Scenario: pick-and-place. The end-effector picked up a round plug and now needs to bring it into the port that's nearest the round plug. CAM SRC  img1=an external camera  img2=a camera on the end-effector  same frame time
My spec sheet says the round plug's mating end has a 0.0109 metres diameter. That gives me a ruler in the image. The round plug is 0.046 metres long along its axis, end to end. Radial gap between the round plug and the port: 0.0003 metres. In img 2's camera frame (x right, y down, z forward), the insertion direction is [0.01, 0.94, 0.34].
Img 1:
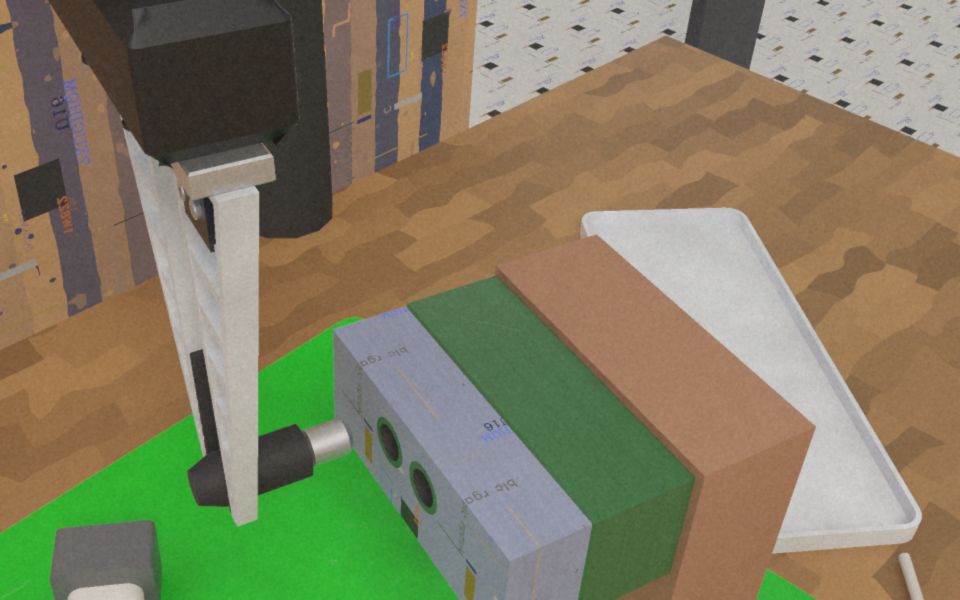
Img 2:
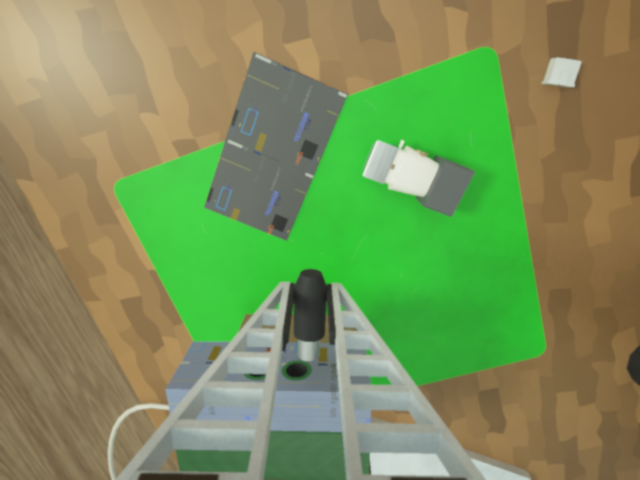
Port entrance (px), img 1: [389, 442]
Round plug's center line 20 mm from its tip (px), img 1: [283, 457]
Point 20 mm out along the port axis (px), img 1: [326, 465]
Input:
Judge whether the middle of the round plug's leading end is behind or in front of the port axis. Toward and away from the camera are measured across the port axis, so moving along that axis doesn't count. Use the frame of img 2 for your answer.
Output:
In front
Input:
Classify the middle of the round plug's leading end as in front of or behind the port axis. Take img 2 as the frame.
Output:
In front
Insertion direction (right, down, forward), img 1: [0.85, -0.28, 0.44]
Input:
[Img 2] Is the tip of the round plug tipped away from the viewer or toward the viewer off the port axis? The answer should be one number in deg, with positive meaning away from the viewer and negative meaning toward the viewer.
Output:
-1
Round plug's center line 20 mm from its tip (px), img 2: [309, 322]
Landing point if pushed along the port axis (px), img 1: [379, 423]
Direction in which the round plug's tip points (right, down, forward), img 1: [0.88, -0.27, 0.39]
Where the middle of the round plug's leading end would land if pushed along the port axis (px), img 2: [308, 373]
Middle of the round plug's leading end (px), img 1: [348, 434]
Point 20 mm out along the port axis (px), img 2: [295, 337]
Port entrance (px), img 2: [296, 370]
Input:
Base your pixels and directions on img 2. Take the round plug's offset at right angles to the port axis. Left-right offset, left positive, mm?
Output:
-6 mm
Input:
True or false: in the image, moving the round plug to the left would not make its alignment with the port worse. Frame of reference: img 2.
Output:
True
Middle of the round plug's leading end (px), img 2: [308, 357]
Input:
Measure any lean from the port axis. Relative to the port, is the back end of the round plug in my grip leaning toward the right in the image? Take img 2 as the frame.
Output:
Yes
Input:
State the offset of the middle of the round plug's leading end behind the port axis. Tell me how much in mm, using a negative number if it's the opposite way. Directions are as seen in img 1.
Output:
3
